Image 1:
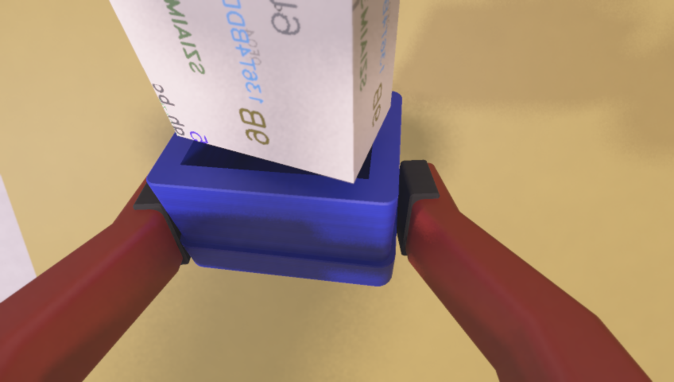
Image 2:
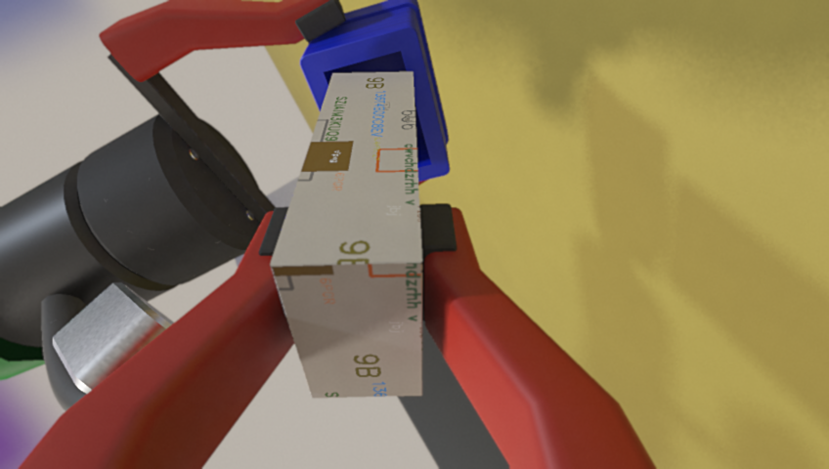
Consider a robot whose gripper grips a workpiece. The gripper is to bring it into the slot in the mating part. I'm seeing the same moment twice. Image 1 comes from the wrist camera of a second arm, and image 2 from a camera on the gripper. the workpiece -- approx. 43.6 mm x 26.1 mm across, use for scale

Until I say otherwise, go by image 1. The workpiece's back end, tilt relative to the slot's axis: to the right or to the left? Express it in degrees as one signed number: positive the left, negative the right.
0
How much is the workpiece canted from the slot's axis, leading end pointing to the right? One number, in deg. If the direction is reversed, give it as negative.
0
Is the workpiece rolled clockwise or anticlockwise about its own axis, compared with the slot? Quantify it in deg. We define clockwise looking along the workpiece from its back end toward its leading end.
14° clockwise
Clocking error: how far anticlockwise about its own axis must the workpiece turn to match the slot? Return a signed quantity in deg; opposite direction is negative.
14
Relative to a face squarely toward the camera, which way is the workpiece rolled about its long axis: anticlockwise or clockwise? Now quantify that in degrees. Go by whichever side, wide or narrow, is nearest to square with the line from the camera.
34° clockwise
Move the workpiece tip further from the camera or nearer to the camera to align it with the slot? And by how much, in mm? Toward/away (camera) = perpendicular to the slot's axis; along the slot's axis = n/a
2.2 mm further
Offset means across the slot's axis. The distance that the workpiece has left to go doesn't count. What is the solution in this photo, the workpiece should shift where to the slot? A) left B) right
A
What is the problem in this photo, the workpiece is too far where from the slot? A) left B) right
B
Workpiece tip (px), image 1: (286, 121)
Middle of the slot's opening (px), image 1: (284, 132)
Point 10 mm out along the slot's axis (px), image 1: (278, 99)
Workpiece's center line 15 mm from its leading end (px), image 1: (275, 64)
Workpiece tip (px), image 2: (377, 133)
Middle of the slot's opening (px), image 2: (381, 121)
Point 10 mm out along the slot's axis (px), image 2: (380, 134)
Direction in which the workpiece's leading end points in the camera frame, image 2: [-0.02, -0.65, 0.76]
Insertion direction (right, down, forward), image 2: [-0.02, -0.65, 0.76]
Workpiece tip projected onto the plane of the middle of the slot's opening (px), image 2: (378, 126)
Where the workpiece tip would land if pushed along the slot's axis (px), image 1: (289, 137)
